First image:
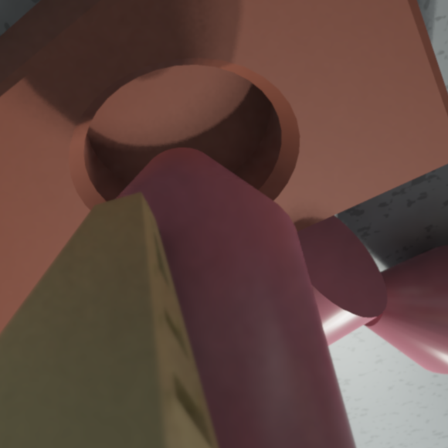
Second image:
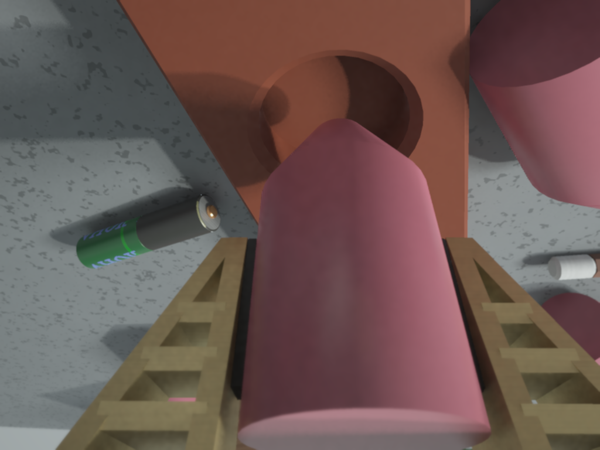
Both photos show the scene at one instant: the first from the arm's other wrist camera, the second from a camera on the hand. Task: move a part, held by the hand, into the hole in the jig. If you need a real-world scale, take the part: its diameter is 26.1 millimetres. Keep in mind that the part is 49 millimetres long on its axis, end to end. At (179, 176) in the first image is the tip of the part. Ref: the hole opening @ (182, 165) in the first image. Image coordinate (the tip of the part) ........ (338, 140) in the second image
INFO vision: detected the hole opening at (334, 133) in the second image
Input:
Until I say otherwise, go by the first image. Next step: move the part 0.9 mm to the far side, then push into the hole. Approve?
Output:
No. That move goes the wrong way. Move the part 0.9 mm to the near side. Then guide it straight in.
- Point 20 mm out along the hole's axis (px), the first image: (196, 276)
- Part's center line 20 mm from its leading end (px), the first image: (190, 290)
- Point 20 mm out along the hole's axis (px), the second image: (340, 217)
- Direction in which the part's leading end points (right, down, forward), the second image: [0.01, -0.78, 0.63]
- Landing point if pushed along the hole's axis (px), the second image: (338, 136)
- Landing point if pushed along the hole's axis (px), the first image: (179, 170)

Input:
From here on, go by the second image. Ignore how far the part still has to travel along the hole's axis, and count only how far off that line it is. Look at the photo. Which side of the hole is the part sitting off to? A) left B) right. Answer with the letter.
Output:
B

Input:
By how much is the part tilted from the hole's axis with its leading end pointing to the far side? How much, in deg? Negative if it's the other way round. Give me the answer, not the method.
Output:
-1
